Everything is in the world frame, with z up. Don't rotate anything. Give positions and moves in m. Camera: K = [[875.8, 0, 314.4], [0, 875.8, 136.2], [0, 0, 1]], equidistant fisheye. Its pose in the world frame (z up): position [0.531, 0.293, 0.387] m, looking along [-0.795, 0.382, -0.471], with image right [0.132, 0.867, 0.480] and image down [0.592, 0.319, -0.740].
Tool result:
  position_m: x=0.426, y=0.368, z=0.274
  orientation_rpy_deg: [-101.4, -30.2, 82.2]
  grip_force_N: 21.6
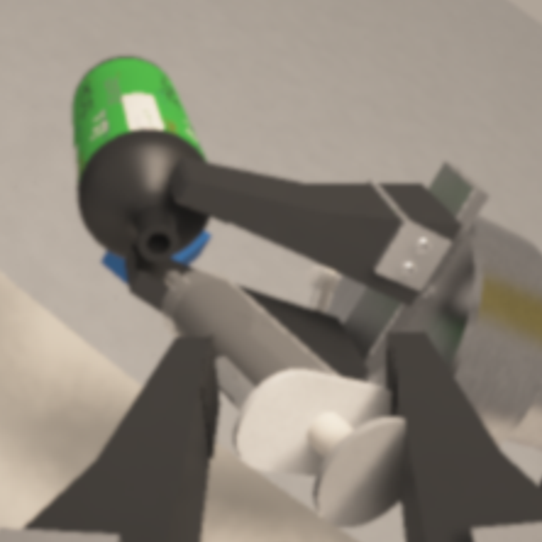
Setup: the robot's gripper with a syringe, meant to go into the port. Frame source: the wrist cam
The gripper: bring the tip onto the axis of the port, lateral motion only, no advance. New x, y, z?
x=0.427, y=0.370, z=0.270
